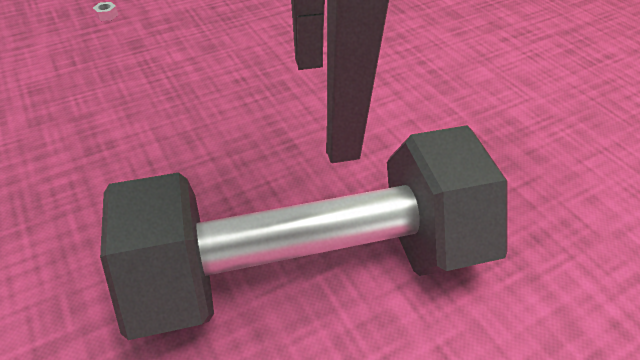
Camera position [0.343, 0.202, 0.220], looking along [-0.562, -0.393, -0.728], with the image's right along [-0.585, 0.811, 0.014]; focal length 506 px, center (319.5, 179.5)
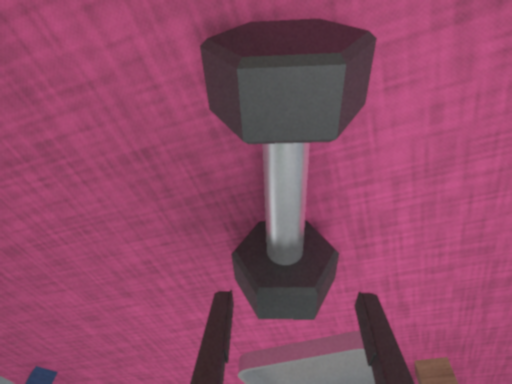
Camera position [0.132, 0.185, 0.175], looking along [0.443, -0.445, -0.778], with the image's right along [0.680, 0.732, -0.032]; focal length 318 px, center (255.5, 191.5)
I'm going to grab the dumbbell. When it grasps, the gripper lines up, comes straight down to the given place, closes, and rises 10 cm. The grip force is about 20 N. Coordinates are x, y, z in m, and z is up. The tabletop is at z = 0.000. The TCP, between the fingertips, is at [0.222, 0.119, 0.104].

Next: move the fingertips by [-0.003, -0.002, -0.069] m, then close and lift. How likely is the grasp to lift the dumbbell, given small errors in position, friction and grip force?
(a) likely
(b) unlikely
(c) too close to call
c

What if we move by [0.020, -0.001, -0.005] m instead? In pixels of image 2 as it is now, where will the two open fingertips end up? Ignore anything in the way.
[263, 306] and [375, 308]

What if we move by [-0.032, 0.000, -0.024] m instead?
[183, 211] and [301, 212]
